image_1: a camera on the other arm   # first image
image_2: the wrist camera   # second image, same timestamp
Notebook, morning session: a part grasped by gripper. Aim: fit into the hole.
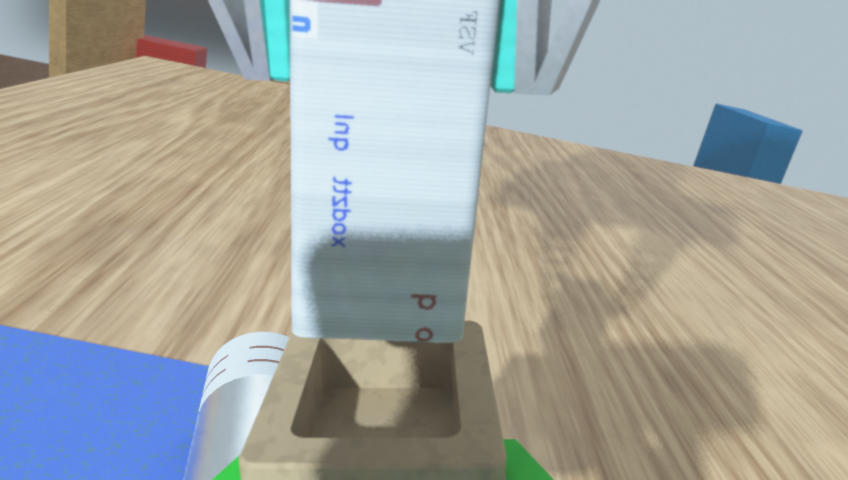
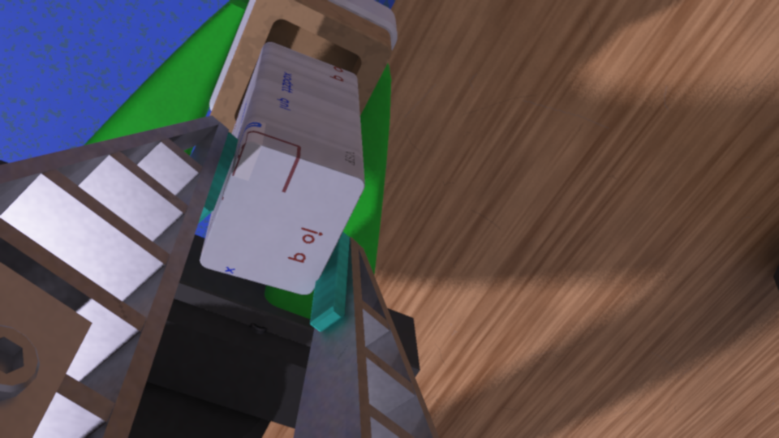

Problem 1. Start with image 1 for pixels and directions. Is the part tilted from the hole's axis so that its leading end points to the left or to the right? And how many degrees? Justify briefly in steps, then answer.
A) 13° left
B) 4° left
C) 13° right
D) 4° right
Leading end at (379, 289)
30 mm back along its center line: (392, 31)
If it were straight, that would be at (373, 29)
The difference has a component of 19.5 px to the right
At about 9.53 px/mm, that's 19.5 / 9.53 = 2.0 mm
Its rear end leans asin(2.0 / 30) = 4° that way, so its leading end points to the left
So: B
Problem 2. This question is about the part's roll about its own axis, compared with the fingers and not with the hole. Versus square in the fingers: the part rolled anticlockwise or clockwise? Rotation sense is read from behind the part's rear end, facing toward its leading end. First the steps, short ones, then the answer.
Across its leading end, its midline runs from (303, 286) to (453, 292)
Square in the fingers, that would run from (313, 273) to (450, 306)
So it's rolled about 24° anticlockwise
So: Anticlockwise
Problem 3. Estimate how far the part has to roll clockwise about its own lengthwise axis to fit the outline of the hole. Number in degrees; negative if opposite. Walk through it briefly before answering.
Across its leading end, its midline runs from (303, 286) to (453, 292)
Matched to the hole, that would run from (304, 284) to (454, 294)
So it's rolled about 3° anticlockwise
So: 3
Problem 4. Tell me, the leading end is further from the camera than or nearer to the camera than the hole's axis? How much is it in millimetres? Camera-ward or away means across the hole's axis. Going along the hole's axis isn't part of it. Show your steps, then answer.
Image 1: leading end at (379, 289), hole at (381, 378)
Image 2: leading end at (291, 112), hole at (296, 90)
Let g be the gap along the axis, d the offset away from image 1's camera, and s the offset to the right in image 1
s ≈ 0.0 mm
In image 1 it looks 10.5 mm out along the axis: 0.86 g + 0.52 d = 10.5
In image 2 it looks 4.3 mm out along the axis: 0.37 g - 0.92 d + 0.1 s = 4.3
Solving: g = 12.1 mm, d = 0.2 mm
So: 0.2 mm further
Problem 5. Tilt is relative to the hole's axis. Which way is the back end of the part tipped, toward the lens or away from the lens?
Toward the lens
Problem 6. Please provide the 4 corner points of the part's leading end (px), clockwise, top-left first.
(314, 247), (445, 254), (464, 344), (289, 337)
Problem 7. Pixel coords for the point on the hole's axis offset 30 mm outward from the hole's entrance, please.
(375, 143)
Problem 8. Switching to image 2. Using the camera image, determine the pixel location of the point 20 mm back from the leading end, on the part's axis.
(285, 168)
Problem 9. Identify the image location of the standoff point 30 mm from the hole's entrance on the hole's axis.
(281, 155)
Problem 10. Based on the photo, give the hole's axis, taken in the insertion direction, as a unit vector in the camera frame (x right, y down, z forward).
[-0.03, -0.52, 0.85]
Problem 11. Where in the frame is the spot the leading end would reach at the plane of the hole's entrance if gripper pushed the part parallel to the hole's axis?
(297, 89)
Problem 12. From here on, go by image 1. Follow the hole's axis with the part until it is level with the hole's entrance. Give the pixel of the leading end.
(381, 377)
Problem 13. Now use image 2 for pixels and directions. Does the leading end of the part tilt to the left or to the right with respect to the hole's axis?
Left
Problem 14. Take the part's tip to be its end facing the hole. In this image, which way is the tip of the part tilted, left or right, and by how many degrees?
Left, 4 degrees
